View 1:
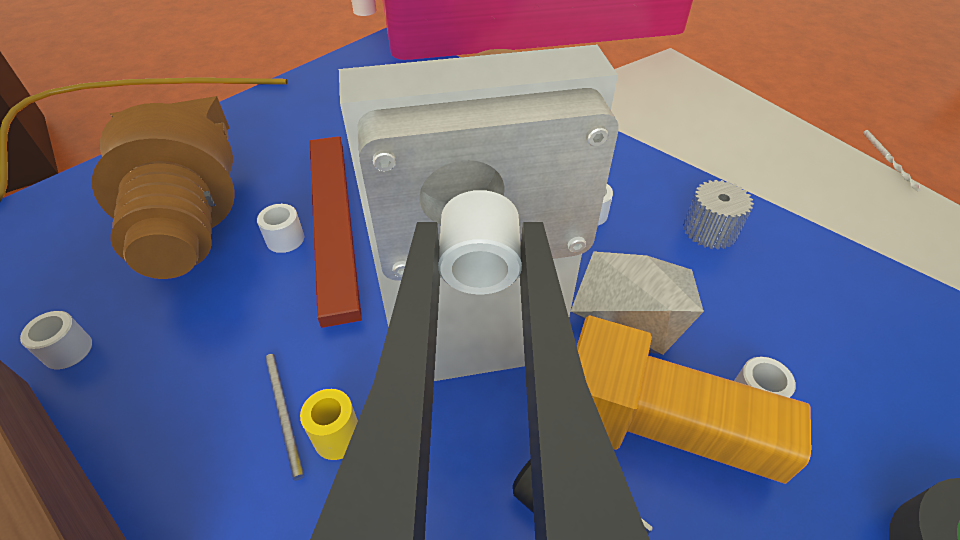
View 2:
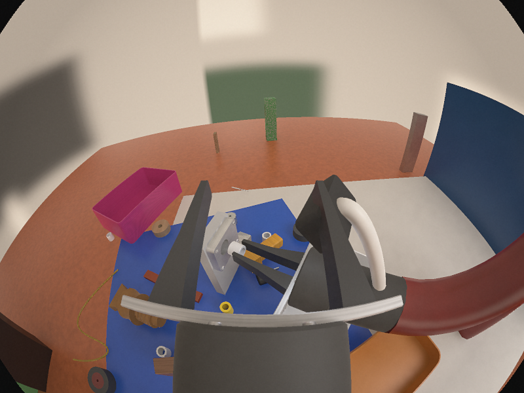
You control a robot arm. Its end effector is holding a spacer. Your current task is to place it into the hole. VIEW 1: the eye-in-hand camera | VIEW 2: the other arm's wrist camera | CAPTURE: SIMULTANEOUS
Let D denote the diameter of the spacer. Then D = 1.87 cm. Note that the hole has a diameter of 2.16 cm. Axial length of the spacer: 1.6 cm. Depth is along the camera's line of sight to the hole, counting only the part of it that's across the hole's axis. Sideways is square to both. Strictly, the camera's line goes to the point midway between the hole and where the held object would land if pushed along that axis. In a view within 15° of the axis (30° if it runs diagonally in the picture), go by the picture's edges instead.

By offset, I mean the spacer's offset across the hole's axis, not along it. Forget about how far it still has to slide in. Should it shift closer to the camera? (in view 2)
Yes

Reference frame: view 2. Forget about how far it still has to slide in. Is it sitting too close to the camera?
No

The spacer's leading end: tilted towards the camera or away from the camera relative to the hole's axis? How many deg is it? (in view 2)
5 deg away

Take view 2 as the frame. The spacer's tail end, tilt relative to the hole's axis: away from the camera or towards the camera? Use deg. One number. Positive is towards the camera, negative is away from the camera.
5

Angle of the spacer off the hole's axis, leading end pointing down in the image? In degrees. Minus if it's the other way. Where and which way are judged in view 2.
-9

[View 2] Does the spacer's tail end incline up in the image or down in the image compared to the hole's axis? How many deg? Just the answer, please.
9 deg down

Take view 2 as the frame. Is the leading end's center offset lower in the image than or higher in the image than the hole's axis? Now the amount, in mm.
2 mm higher

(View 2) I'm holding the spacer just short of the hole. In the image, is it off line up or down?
up
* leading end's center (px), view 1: (479, 219)
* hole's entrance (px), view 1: (462, 195)
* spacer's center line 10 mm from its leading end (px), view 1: (479, 250)
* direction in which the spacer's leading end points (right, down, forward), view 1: [0.00, -0.76, 0.65]
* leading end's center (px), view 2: (231, 247)
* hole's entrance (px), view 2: (224, 247)
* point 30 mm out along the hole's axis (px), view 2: (246, 253)
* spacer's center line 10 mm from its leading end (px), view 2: (238, 250)
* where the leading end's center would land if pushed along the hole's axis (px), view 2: (225, 246)
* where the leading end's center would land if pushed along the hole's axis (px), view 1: (473, 195)
